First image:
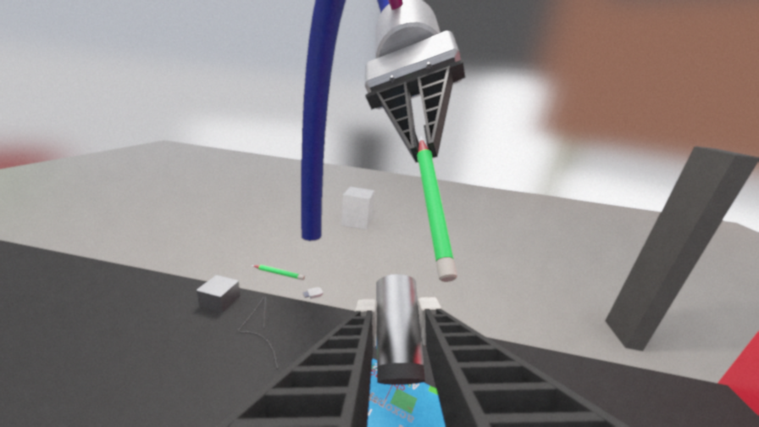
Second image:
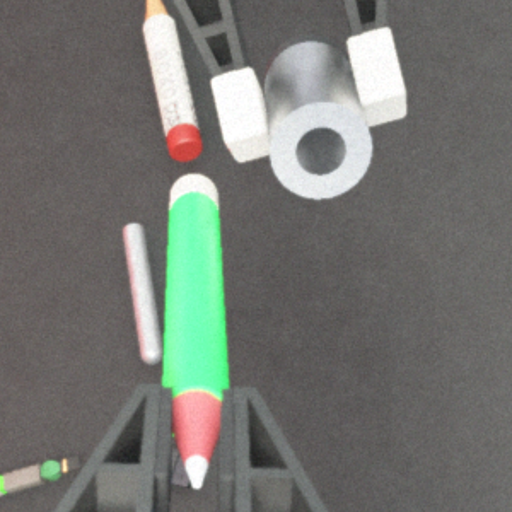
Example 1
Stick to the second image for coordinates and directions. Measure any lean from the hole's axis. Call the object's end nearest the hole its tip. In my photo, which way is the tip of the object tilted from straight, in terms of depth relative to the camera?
Away from the camera
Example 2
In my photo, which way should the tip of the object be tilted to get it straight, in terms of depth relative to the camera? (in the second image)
Toward the camera
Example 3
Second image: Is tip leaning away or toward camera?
away
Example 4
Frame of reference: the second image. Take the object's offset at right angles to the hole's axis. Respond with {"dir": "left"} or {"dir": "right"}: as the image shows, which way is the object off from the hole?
{"dir": "left"}
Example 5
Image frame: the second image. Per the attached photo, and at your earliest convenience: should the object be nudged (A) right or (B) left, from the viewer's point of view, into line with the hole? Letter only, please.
A
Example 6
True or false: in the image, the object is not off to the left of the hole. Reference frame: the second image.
False
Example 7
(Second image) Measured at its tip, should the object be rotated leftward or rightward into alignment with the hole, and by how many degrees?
Rightward, 2°
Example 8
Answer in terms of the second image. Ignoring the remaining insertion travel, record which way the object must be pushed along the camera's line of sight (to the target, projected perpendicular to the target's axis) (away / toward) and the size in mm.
Toward, 7.3 mm
